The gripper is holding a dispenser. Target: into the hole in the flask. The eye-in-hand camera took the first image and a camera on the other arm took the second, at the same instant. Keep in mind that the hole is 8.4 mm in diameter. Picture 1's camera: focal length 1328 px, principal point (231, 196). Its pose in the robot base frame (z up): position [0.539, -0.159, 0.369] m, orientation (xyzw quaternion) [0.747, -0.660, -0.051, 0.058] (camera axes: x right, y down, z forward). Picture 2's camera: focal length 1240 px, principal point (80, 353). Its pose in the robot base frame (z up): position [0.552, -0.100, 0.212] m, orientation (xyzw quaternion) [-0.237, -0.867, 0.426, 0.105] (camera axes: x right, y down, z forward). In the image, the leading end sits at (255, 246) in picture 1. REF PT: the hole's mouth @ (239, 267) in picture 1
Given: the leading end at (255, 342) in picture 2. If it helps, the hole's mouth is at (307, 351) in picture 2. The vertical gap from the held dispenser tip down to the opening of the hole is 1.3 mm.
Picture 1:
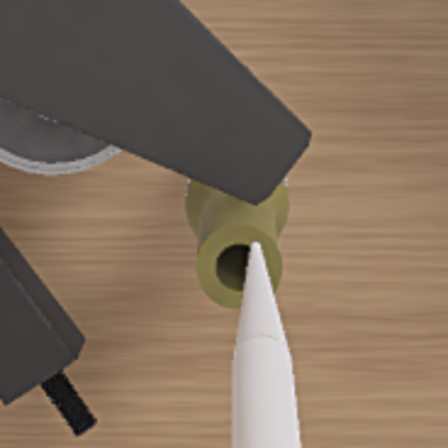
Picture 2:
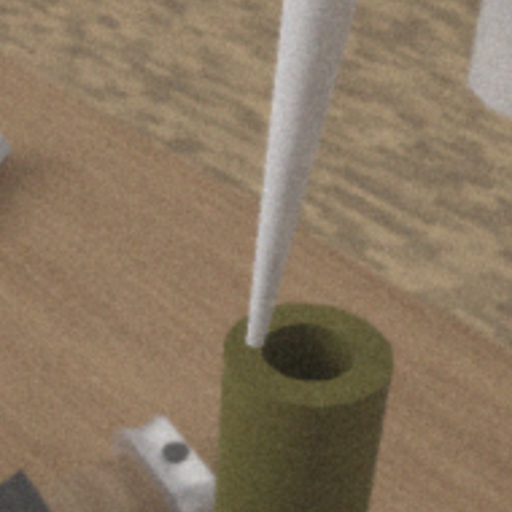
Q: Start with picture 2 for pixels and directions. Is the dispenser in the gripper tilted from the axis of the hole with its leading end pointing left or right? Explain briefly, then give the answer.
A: Leading end at (255, 342)
20 mm back along its center line: (294, 134)
If it were straight, that would be at (272, 142)
The difference has a component of 21.7 px right
At about 12.69 px/mm, that's 21.7 / 12.69 = 1.7 mm
Its back end leans asin(1.7 / 20) = 5° that way, so its leading end points left
Answer: Left

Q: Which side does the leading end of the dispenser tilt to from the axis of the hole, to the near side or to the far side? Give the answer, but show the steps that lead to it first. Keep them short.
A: If it were straight, the dispenser would be seen about 53° from end-on
It's seen about 58° from end-on
Its back end leans 58 - 53 = 5° to the far side, so its leading end points to the near side
Answer: Near side

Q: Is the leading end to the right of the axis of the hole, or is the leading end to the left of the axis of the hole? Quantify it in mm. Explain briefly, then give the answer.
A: Leading end at (255, 342), hole at (307, 351)
Gap along the axis ≈ 1.3 mm
Pushed straight in, it lands at (254, 353)
Its miss has a component of 53.1 px left
Scale that way ≈ 11.29 px/mm
Offset = 53.1 / 11.29 = 4.7 mm
Answer: Left, 4.7 mm
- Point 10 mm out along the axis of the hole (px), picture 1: (239, 279)
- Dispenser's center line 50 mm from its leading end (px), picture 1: (261, 361)
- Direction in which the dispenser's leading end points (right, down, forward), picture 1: [0.00, -0.28, 0.96]
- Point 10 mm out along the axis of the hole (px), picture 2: (318, 258)
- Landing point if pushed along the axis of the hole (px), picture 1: (255, 245)

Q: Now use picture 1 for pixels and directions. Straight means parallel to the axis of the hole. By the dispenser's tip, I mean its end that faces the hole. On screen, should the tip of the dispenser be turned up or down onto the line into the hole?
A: down

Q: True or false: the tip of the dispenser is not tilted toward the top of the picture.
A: False

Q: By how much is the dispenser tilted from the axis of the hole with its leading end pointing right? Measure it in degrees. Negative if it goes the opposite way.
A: 0
